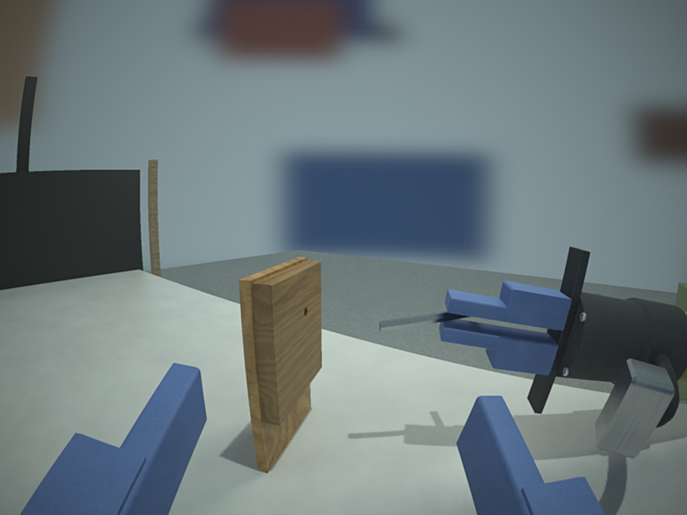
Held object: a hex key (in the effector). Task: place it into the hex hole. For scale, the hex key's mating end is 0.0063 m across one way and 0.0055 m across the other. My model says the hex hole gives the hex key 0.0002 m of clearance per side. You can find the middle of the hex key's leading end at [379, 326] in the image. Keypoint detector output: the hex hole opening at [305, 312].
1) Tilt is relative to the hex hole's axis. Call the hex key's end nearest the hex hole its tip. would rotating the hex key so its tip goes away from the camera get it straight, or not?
yes

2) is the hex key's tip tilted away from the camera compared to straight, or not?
no

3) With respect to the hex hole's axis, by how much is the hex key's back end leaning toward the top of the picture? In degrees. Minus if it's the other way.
12

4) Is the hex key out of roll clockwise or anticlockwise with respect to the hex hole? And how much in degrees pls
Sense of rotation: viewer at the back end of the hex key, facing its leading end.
Can't tell exactly from this view: probably between 34 degrees clockwise and 10 degrees anticlockwise. I'd look again from closer, or from another side.

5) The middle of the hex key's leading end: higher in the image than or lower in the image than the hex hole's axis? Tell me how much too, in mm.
5 mm lower

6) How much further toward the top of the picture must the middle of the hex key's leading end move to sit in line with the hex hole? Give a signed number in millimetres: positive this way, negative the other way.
5

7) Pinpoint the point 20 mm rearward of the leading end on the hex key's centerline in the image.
[412, 321]

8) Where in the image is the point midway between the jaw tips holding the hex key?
[444, 314]

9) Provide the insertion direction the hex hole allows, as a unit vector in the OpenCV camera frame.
[-0.97, -0.04, 0.24]

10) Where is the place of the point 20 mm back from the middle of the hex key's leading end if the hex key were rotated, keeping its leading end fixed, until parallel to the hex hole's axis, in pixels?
[413, 328]

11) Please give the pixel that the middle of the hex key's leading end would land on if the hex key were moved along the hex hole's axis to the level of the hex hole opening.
[305, 320]
